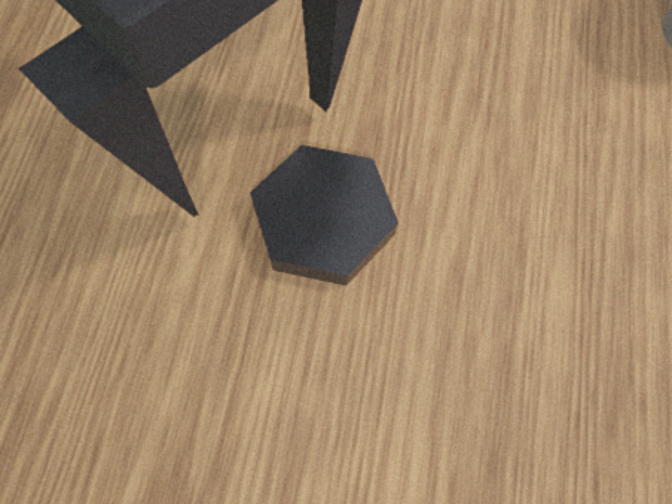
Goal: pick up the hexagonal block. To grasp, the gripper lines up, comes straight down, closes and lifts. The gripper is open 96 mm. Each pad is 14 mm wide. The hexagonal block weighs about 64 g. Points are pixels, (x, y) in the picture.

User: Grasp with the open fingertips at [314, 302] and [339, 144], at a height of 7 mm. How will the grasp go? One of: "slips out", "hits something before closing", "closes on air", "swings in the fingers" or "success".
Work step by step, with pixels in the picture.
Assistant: Way in: clear.
The fingers overlap it by 9 mm from their tips.
Width at the pads: 71 mm
Once gripped, the pads press on it head-on.
Weight: about 64 g
Center of mass: [323, 213], 3 mm horizontally from the middle of where it's gripped
The pads can hold that.
Answer: success
